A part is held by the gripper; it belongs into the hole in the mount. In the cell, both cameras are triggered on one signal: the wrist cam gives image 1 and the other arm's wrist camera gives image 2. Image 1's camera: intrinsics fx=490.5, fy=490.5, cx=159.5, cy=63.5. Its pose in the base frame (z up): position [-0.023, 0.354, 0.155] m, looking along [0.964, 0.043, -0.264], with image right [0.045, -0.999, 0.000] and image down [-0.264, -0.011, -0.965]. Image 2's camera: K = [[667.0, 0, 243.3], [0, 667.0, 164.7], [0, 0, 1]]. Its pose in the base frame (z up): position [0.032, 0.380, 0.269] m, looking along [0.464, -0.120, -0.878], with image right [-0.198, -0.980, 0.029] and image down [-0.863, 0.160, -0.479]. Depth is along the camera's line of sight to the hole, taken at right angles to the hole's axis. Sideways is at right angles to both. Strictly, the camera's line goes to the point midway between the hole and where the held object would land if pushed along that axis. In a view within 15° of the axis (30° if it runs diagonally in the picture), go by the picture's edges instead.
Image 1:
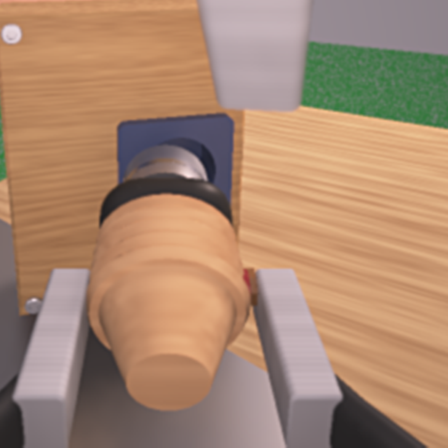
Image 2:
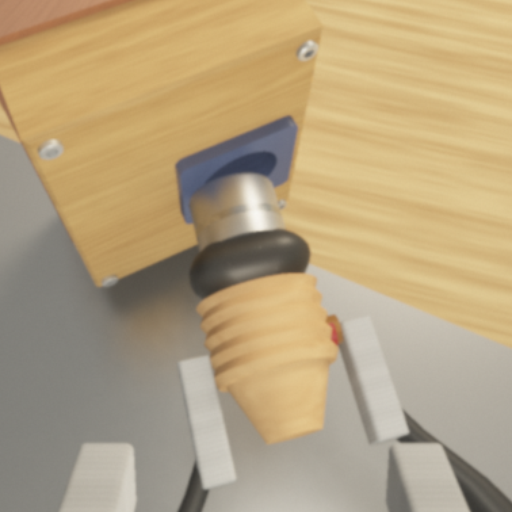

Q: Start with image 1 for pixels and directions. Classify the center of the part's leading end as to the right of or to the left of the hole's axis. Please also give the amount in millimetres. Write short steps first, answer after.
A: Leading end at (164, 181), hole at (177, 175)
Gap along the axis ≈ 4.2 mm
Pushed straight in, it lands at (162, 175)
Its miss has a component of 13.5 px to the left
Scale that way ≈ 2.88 px/mm
Offset = 13.5 / 2.88 = 4.7 mm
Answer: left, 4.7 mm

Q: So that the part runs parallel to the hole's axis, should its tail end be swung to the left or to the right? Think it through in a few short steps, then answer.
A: Leading end at (164, 181)
50 mm back along its center line: (167, 284)
If it were straight, that would be at (210, 280)
The difference has a component of 40.9 px to the left
At about 4.16 px/mm, that's 40.9 / 4.16 = 9.8 mm
Its tail end leans asin(9.8 / 50) = 11° that way, so its leading end points to the right
Answer: right

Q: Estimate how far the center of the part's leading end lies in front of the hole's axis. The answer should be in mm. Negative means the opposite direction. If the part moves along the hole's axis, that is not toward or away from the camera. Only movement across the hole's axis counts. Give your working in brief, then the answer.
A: Image 1: leading end at (164, 181), hole at (177, 175)
Image 2: leading end at (230, 193), hole at (239, 177)
Let g be the gap along the axis, d the offset away from image 1's camera, and s the offset to the right in image 1
s ≈ -4.7 mm
In image 1 it looks -0.2 mm out along the axis: 0.52 g + 0.85 d + 0.02 s = -0.2
In image 2 it looks 3.1 mm out along the axis: 0.91 g + 0.4 d - 0.07 s = 3.1
Solving: g = 4.2 mm, d = -2.7 mm
Answer: +2.7
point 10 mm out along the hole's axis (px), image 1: (184, 189)
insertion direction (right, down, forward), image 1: [-0.21, -0.26, 0.94]
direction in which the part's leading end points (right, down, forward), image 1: [0.00, -0.27, 0.96]
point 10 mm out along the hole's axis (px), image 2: (252, 202)
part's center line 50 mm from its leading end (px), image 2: (269, 342)
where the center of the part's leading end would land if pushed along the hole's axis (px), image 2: (224, 183)
